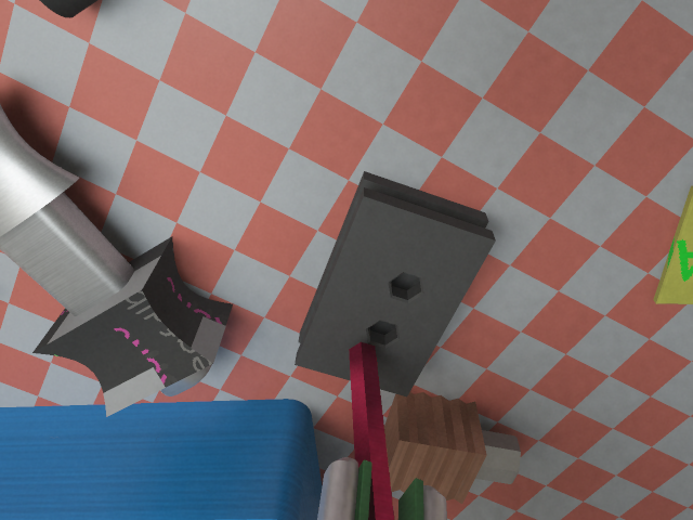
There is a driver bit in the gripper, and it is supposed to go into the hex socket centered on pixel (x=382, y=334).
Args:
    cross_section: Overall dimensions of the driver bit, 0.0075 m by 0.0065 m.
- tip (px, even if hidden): (362, 352)
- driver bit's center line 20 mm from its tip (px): (367, 412)
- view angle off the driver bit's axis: 41.2°
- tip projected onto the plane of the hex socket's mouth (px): (362, 346)
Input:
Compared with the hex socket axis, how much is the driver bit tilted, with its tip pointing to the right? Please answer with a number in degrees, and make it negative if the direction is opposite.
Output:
-3.7
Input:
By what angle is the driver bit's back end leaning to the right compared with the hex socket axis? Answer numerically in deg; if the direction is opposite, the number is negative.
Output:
3.7
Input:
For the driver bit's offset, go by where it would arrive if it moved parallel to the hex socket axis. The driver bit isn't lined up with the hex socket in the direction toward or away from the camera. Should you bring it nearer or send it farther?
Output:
Nearer
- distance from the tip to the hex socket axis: 6.4 mm
